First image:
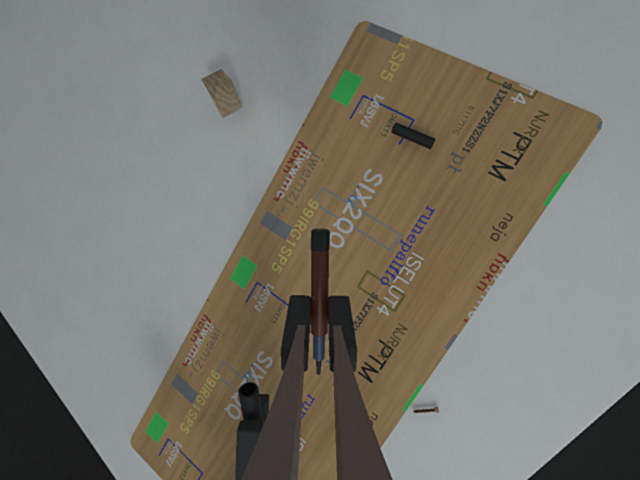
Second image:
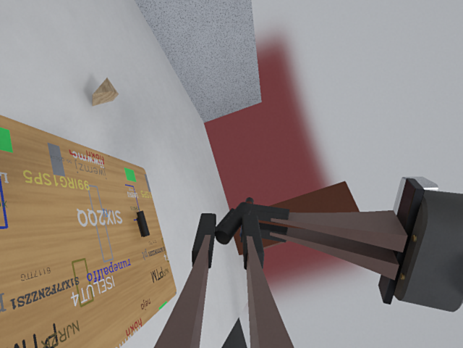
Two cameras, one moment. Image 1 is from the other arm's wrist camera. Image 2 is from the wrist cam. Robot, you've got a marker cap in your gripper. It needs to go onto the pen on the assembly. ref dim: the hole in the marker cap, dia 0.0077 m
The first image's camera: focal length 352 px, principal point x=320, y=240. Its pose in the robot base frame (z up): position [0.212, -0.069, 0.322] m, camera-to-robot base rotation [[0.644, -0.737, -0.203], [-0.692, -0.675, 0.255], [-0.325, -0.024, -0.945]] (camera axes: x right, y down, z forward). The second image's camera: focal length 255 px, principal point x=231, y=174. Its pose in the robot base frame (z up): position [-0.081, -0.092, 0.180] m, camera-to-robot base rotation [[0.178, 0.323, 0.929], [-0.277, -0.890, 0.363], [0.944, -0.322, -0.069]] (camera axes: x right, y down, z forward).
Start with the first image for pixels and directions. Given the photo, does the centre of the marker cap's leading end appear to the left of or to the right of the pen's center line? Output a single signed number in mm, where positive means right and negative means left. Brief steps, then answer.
Leading end at x=248, y=389, pen at x=318, y=374
Gap along the axis ≈ 7.1 mm
Pushed straight on, it lands at x=247, y=376
Its miss has a component of 70.9 px left
Scale that way ≈ 2.05 px/mm
Offset = 70.9 / 2.05 = 34.6 mm
Final answer: -34.6
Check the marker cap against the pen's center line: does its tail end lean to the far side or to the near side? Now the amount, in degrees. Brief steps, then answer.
Leading end at x=248, y=389
20 mm back along its center line: x=252, y=417
If it were straight, that would be at x=249, y=425
The difference has a component of 7.1 px to the far side
At about 1.37 px/mm, that's 7.1 / 1.37 = 5.2 mm
Its tail end leans asin(5.2 / 20) = 15° that way, so its leading end points to the near side
Final answer: 15° to the far side
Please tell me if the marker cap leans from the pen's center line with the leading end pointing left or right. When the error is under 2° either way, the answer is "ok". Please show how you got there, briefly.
Leading end at x=248, y=389
20 mm back along its center line: x=252, y=417
If it were straight, that would be at x=249, y=425
The difference has a component of 2.9 px right
At about 2.0 px/mm, that's 2.9 / 2.0 = 1.4 mm
Its tail end leans asin(1.4 / 20) = 4° that way, so its leading end points left
Final answer: Left
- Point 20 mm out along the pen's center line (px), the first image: x=318, y=410
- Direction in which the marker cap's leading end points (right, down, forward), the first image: [-0.03, -0.90, -0.44]
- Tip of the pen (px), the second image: x=241, y=241
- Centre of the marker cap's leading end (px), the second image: x=245, y=207
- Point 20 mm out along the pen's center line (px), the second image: x=238, y=258
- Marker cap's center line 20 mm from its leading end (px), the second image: x=233, y=222
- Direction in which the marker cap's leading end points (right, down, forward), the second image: [0.41, -0.37, 0.83]
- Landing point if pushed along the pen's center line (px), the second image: x=246, y=203
